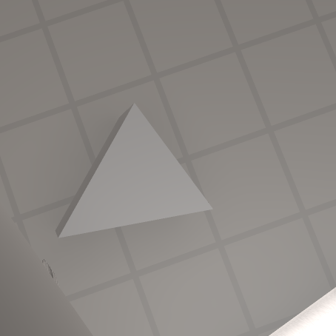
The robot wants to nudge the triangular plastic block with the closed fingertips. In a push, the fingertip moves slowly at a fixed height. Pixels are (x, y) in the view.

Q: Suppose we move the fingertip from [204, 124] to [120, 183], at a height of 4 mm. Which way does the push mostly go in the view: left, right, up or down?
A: left

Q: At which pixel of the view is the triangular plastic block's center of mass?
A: [126, 183]

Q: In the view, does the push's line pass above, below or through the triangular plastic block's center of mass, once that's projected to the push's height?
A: Through it

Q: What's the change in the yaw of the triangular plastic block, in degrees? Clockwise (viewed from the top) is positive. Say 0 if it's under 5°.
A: 0
